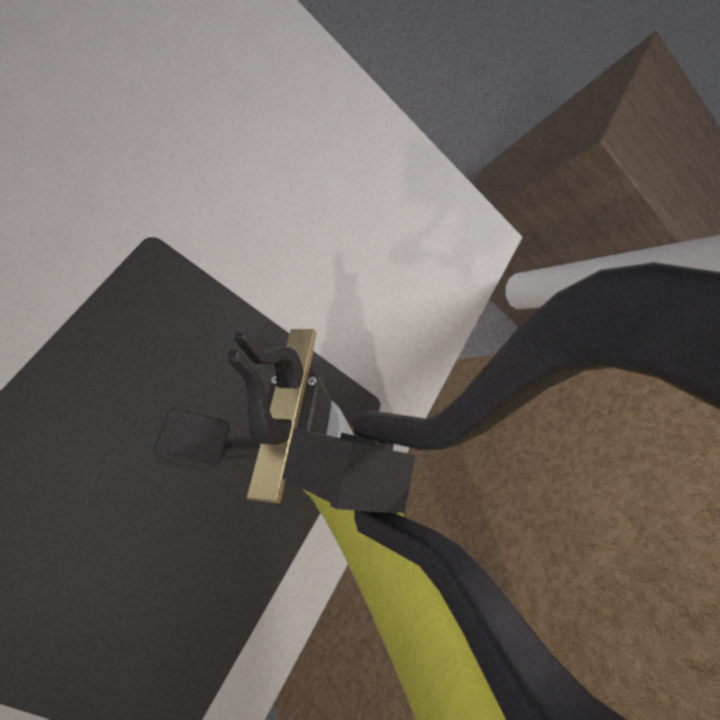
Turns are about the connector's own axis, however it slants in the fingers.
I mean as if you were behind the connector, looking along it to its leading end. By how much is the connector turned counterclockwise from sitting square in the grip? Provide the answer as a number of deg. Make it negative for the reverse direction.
-16
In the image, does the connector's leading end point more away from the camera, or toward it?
away
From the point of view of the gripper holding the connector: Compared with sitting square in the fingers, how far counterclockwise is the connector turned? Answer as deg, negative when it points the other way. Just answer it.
-16
